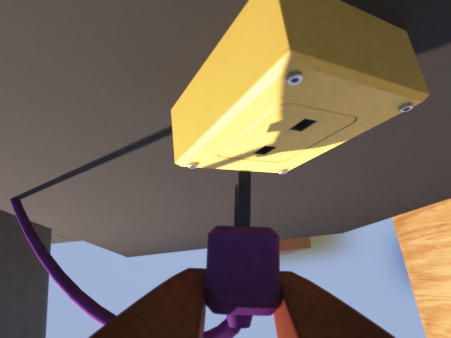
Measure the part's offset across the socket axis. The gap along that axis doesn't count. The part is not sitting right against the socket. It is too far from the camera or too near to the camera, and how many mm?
Too far from the camera, by 4.2 mm.
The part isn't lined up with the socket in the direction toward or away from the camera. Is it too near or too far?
Too far
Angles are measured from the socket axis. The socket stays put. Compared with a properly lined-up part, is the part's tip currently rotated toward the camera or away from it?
The tip is rotated 2° toward the camera.
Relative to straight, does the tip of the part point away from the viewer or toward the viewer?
toward
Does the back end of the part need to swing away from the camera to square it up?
No
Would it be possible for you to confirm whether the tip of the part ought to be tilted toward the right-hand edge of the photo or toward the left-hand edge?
It ought to be tilted toward the left-hand edge.
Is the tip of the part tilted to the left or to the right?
The tip is tilted to the right.
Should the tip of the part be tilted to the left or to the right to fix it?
The tip should be tilted to the left.
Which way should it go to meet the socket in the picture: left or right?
Right
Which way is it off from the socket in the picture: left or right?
Left
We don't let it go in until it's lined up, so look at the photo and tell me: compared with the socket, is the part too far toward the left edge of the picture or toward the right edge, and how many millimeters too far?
Toward the left edge, 17.0 mm
